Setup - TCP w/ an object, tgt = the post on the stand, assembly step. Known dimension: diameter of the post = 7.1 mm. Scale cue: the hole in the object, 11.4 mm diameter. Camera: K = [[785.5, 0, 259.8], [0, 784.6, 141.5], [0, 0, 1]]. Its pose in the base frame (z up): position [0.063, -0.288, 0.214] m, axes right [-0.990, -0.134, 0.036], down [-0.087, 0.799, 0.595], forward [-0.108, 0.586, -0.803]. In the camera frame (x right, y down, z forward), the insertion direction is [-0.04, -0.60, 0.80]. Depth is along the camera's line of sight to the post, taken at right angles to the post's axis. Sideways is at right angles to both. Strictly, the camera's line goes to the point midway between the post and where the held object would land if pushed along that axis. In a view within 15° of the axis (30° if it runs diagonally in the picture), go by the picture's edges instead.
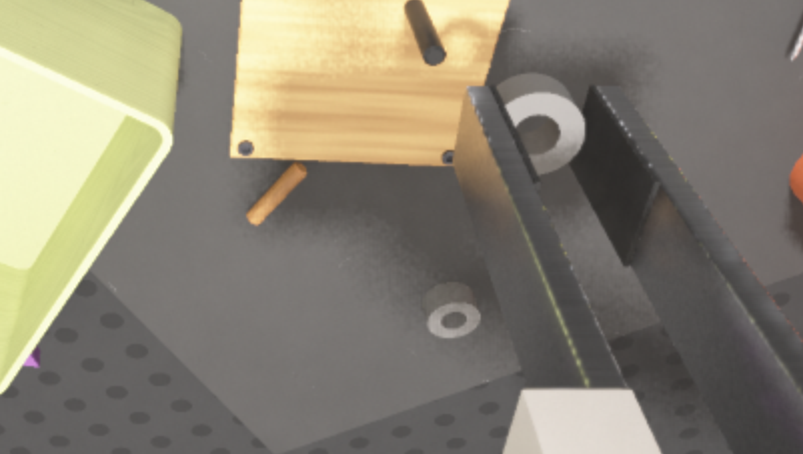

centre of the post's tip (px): (435, 57)
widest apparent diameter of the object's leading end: 92 px
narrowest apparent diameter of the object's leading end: 77 px
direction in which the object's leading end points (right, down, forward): [0.10, -0.47, 0.88]
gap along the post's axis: 34.9 mm
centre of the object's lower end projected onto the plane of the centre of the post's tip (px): (490, 47)
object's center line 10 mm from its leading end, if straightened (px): (538, 135)
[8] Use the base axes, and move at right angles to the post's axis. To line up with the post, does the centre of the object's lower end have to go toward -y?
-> no
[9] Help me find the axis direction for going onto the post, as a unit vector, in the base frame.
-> [0.00, 0.00, -1.00]
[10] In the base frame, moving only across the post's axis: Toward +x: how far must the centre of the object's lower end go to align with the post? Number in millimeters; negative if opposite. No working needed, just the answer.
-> 15.5
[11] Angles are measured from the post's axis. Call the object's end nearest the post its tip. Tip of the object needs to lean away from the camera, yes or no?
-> No
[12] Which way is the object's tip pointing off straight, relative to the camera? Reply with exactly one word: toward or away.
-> away
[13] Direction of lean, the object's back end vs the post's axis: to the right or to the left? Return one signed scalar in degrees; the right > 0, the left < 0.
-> -3
